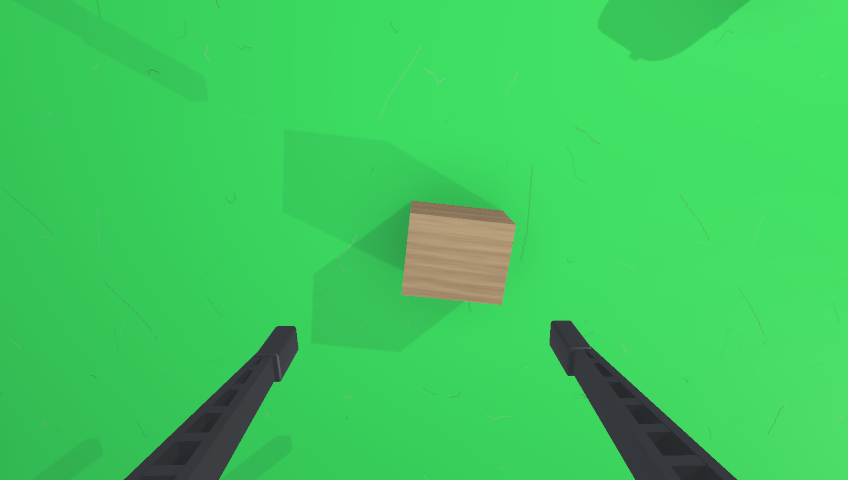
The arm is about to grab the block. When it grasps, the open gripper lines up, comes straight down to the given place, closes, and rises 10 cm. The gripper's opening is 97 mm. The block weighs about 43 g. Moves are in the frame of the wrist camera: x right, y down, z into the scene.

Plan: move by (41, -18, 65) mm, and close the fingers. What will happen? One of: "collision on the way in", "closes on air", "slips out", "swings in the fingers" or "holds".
collision on the way in

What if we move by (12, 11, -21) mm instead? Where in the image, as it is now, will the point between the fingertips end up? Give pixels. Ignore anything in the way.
(458, 382)

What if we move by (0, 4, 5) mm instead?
(423, 342)

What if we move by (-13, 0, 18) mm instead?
(394, 325)

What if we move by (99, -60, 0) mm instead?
(680, 181)

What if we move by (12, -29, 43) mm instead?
(448, 255)

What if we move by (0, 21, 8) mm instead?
(423, 382)

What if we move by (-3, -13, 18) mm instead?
(417, 294)

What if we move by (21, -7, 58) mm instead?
(464, 296)
